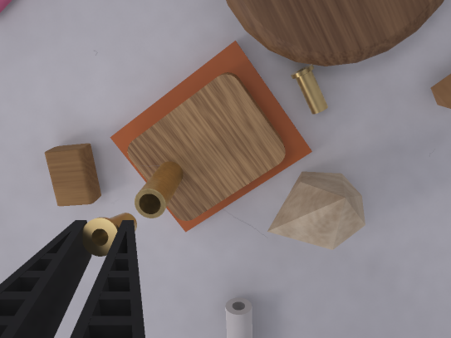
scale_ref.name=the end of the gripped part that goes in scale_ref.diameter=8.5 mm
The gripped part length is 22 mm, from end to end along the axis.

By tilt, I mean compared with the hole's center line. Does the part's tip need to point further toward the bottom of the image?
No
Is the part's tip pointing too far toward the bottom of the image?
Yes
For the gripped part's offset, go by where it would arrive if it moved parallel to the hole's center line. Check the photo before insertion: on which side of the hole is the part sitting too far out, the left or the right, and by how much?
The left, 3.3 mm
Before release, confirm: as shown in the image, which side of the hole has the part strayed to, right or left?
Left
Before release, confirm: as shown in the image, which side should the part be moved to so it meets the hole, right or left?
Right
